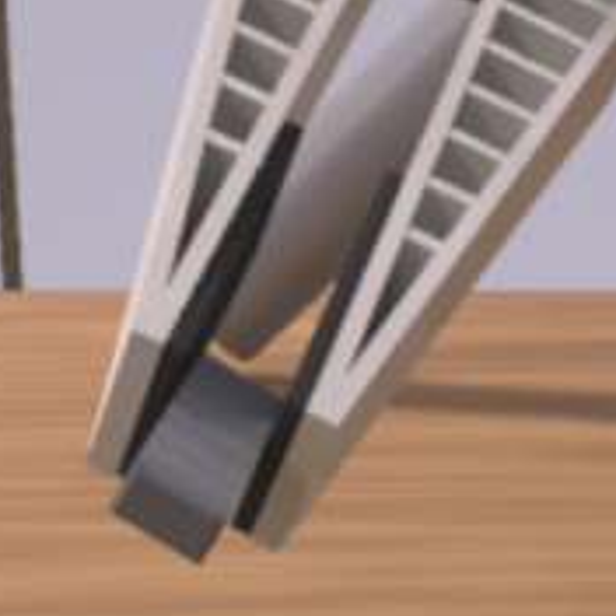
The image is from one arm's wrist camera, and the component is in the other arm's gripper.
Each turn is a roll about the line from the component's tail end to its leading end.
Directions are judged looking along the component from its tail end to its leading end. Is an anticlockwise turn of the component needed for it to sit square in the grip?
No
